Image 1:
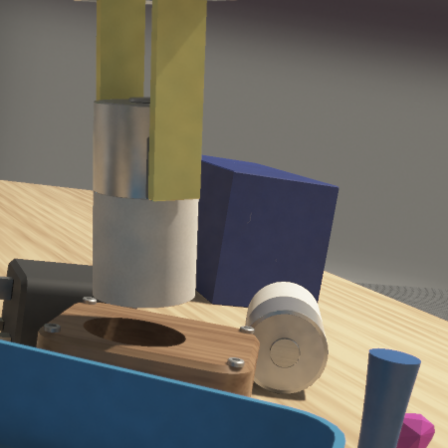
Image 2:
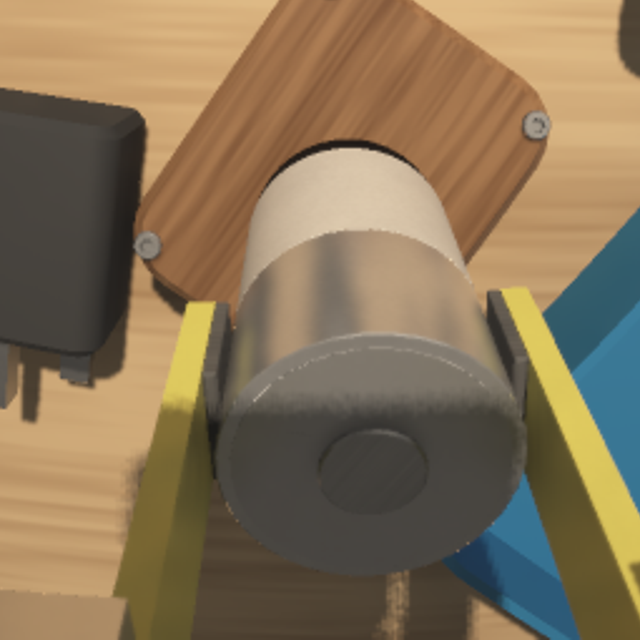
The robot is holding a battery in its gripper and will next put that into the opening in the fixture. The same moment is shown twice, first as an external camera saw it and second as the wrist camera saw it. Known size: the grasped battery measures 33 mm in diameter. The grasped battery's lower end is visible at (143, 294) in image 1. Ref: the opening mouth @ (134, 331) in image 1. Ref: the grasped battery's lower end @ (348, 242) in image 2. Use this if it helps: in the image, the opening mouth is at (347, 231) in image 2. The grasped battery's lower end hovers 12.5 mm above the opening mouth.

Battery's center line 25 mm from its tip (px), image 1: (145, 218)
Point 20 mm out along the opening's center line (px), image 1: (144, 271)
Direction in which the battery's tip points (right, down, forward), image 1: [-0.04, 0.97, 0.23]
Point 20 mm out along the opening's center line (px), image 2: (351, 262)
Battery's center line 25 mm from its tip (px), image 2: (356, 312)
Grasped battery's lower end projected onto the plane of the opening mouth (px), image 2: (346, 224)
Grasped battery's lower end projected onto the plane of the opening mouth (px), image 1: (138, 331)
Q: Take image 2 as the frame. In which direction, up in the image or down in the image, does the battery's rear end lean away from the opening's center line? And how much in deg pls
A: Down, 8°
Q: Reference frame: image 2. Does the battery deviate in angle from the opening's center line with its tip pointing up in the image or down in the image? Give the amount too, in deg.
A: Up, 8°
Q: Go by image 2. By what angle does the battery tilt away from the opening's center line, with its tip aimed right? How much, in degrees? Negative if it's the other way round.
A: 0
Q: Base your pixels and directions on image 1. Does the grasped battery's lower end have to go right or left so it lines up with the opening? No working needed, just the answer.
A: Left
